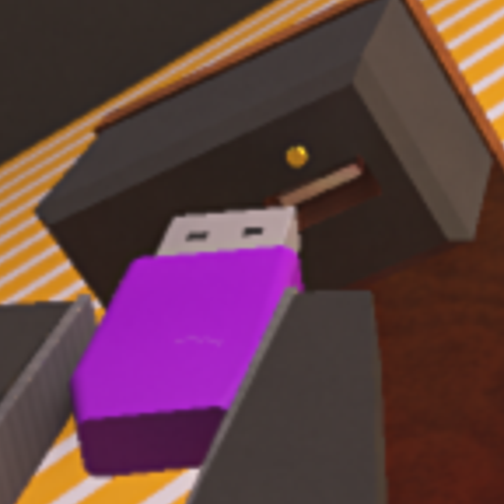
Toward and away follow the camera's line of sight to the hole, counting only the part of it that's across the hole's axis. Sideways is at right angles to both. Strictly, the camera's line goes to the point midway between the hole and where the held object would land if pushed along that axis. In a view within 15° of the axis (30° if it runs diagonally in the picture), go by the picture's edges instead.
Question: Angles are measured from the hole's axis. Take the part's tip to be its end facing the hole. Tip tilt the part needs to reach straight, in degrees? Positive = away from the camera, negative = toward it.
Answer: -7°
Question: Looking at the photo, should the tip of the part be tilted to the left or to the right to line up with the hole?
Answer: To the right.
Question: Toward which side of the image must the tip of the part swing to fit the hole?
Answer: Right
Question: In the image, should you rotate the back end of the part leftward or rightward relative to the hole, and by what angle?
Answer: Leftward, 4°
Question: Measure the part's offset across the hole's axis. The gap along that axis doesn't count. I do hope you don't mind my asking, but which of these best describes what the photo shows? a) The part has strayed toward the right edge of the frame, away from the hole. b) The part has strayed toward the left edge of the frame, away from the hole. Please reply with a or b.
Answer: b
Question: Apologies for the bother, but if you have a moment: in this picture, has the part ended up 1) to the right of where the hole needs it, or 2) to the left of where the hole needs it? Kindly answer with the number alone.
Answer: 2
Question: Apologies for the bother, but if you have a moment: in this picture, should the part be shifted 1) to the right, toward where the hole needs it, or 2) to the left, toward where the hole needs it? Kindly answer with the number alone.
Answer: 1
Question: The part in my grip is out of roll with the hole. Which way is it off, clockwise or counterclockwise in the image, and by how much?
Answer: Clockwise, by 24°.
